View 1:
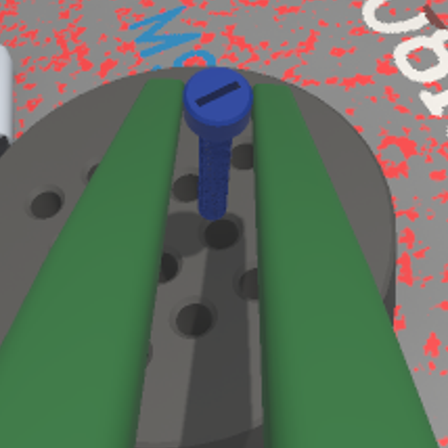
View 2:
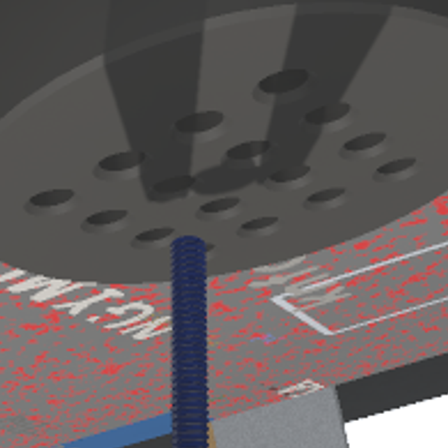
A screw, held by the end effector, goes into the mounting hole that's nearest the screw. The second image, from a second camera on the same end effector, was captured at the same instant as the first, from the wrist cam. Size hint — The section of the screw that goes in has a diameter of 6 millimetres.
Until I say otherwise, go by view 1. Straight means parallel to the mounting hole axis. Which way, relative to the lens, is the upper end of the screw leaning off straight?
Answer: Toward the lens

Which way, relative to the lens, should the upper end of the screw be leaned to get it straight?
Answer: Away from the lens

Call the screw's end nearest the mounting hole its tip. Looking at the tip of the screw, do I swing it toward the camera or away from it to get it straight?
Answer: Toward

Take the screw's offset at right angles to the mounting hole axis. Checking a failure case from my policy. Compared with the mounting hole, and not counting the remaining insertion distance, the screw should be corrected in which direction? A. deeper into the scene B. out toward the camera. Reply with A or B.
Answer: A

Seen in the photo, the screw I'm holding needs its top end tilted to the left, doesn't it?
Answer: Yes
